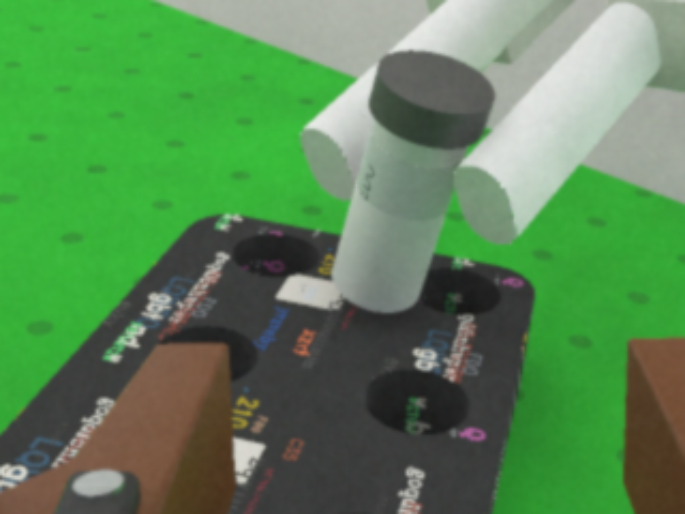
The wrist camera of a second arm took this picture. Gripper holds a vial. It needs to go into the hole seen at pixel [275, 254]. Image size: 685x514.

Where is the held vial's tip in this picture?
(375, 284)

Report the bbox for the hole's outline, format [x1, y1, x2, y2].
[231, 233, 319, 277]

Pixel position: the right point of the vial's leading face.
(414, 292)

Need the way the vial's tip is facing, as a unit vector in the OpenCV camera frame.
[-0.24, 0.81, 0.53]

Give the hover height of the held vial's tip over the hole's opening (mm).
5.9

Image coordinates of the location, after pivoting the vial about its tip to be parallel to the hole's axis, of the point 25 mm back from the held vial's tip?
(384, 189)

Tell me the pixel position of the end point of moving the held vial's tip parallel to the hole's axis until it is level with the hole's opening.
(373, 306)

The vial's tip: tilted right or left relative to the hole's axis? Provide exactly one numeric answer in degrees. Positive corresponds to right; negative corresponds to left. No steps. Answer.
-8

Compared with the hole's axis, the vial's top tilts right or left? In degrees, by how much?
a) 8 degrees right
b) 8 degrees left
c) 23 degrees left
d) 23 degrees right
a

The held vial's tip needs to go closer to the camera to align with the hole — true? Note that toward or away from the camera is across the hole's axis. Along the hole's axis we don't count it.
No

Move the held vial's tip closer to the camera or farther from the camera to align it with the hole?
Farther

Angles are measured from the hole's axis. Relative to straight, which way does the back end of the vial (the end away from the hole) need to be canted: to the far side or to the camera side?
Far side

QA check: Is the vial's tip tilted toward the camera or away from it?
The tip is tilted 9° away from the camera.
